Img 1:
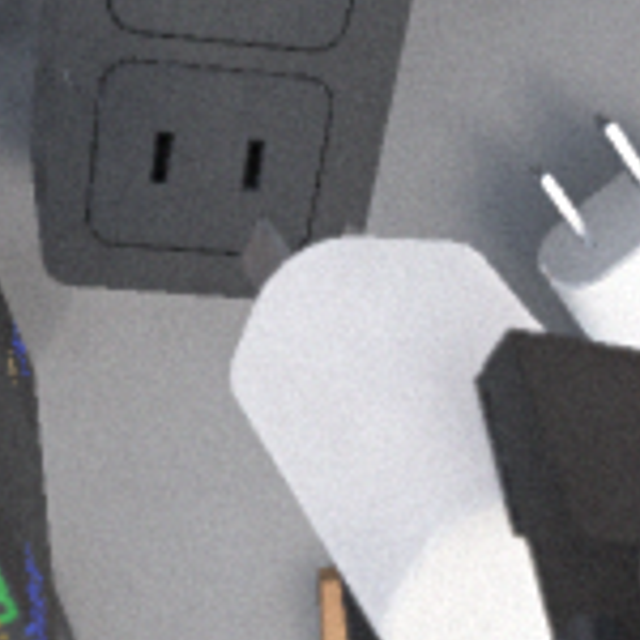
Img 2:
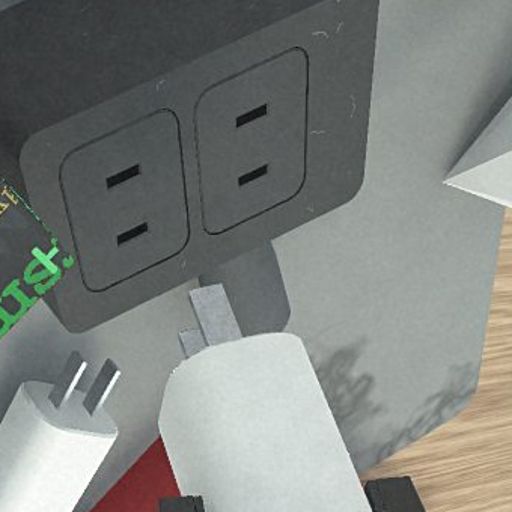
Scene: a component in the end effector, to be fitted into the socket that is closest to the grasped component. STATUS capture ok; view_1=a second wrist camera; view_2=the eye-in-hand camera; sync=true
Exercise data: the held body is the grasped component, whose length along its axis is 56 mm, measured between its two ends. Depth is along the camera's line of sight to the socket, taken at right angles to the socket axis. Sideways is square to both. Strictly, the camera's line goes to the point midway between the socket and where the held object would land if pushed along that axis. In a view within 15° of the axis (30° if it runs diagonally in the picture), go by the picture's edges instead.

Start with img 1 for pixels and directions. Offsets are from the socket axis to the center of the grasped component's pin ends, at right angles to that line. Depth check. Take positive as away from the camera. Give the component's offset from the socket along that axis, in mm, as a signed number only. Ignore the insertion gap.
+4.6
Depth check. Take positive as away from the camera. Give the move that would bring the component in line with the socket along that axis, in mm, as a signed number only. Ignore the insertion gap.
-4.6
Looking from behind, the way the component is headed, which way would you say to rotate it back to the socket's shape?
Counterclockwise.
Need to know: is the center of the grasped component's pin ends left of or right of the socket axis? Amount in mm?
Right, 5.8 mm
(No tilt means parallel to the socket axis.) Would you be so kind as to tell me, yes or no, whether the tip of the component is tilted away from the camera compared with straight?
No
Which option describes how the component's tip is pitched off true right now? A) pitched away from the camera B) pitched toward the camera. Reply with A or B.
B
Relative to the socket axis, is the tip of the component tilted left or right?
Left
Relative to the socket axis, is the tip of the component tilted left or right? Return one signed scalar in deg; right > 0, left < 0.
-6
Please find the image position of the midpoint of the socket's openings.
x=208, y=163
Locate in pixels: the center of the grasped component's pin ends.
x=297, y=242
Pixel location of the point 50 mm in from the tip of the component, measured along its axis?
x=501, y=529
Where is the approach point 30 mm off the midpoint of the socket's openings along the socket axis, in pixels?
x=243, y=243
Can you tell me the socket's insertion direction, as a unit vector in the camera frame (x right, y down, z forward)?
[-0.12, -0.55, 0.83]
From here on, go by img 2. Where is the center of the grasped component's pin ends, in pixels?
x=198, y=309
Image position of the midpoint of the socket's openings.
x=128, y=206
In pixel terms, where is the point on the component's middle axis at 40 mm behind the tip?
x=268, y=499
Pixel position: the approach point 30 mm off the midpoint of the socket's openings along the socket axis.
x=207, y=285
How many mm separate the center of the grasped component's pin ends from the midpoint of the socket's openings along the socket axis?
26.7 mm
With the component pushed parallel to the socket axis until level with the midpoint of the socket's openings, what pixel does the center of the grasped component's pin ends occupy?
x=131, y=240
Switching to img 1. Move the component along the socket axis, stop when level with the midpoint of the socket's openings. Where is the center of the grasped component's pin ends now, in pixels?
x=260, y=172
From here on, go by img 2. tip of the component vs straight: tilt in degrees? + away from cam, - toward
-8°
